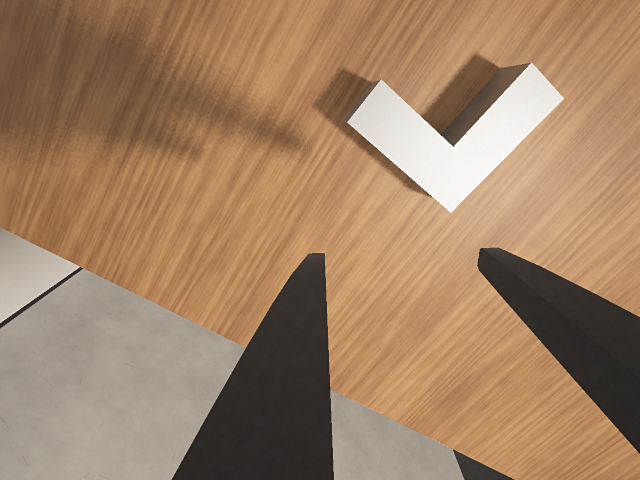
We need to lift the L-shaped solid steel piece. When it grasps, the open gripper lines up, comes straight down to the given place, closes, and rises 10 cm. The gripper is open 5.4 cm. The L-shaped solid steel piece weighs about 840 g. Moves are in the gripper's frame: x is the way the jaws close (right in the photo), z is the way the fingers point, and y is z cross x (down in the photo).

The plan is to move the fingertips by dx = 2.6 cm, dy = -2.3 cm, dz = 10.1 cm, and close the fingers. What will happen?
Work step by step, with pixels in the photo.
Open fingertips: (365, 152) and (455, 149)
Their height above the table: 1.0 cm
Way in: a finger hits the L-shaped solid steel piece at (470, 148).
Answer: A finger hits the L-shaped solid steel piece on the way in.

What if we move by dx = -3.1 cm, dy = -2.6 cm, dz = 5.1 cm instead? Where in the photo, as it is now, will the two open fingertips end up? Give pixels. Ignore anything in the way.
(254, 164) and (371, 160)

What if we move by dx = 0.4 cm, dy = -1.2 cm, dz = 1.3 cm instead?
(333, 218) and (478, 213)

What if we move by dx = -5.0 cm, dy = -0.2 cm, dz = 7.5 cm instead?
(233, 203) and (330, 199)

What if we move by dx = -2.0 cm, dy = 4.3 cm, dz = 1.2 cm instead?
(280, 340) and (404, 336)

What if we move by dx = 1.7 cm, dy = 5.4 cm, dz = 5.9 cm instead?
(355, 301) and (450, 298)

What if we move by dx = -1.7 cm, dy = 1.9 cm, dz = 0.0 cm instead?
(282, 308) and (426, 304)

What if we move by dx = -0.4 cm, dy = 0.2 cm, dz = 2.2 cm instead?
(314, 243) and (445, 239)
